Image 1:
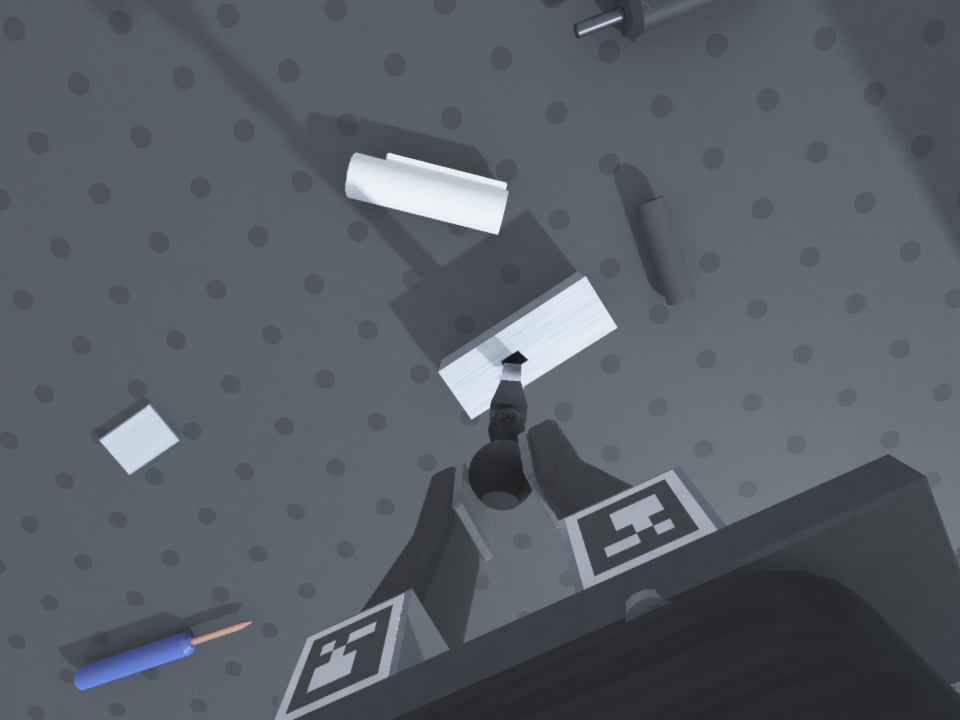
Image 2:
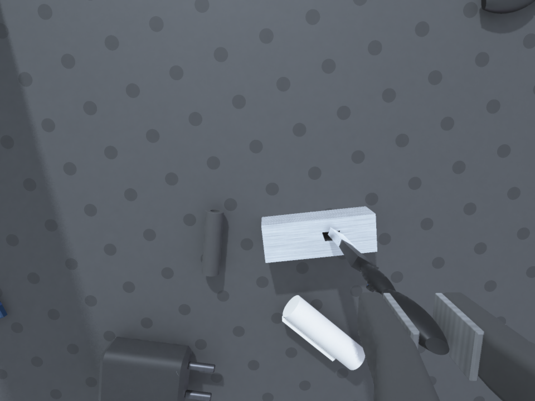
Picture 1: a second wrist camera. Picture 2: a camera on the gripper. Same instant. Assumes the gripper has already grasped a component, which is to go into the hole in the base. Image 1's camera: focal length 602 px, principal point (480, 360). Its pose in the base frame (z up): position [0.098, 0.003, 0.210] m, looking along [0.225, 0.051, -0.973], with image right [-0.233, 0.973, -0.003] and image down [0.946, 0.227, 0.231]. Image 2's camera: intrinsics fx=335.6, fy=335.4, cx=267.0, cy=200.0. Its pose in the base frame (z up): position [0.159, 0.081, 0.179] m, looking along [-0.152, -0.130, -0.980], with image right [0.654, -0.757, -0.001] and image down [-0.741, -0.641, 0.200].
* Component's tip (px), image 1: (512, 368)
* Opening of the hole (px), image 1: (513, 361)
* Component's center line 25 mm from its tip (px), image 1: (510, 393)
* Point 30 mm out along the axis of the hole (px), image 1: (518, 386)
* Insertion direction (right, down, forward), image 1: [0.00, -0.23, 0.97]
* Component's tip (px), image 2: (334, 234)
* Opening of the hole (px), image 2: (331, 236)
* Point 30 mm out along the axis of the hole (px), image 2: (344, 258)
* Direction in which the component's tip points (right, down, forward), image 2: [-0.08, -0.20, 0.98]
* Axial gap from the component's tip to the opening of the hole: 1.9 mm
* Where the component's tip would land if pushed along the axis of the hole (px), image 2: (334, 232)
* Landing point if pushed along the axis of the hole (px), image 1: (512, 367)
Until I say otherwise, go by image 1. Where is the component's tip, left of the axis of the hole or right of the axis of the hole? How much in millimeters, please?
0.4 mm left
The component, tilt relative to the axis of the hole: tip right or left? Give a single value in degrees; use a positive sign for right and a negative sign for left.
4
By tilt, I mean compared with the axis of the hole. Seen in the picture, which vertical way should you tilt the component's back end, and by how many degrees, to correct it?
Up, 2°
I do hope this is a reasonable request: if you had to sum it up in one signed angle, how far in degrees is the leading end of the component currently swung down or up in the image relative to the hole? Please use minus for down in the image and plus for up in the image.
+2°
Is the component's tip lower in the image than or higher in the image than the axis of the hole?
Lower
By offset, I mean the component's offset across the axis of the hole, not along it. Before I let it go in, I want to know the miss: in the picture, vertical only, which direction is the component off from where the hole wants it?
Down
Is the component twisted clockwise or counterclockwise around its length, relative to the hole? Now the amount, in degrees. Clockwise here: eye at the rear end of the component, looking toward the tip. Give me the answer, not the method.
37 degrees clockwise
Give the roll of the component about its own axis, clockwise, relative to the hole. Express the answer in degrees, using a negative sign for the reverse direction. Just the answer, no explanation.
37
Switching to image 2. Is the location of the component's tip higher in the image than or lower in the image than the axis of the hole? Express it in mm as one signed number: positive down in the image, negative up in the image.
-1.6
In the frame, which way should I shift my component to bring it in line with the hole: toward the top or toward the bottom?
bottom
